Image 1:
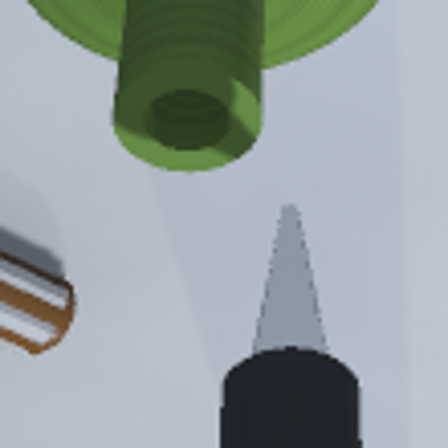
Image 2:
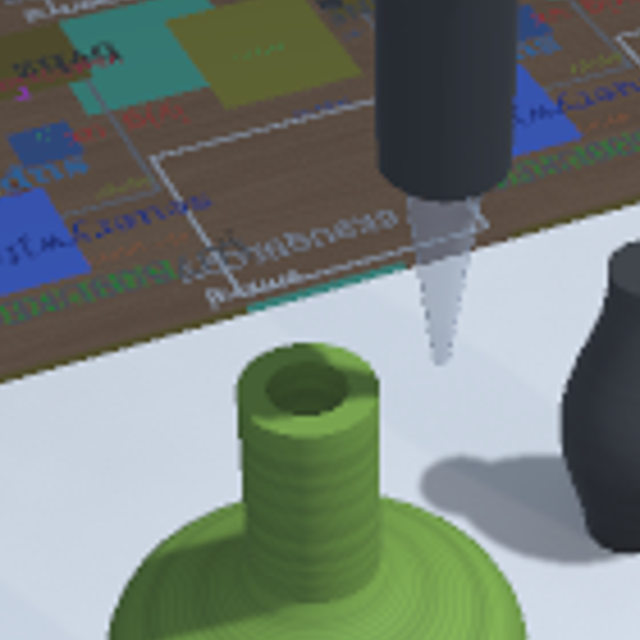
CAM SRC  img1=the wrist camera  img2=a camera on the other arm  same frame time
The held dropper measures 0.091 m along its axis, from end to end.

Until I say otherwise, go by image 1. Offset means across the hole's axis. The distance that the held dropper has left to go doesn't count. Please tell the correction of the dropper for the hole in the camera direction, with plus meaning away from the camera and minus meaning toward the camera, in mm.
-9.2 mm
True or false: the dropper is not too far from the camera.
False
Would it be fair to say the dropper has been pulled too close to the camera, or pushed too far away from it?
pushed
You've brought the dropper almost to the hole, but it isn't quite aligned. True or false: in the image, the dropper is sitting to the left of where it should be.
False
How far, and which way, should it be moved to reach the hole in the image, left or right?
11.2 mm left
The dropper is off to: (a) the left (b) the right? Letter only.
b
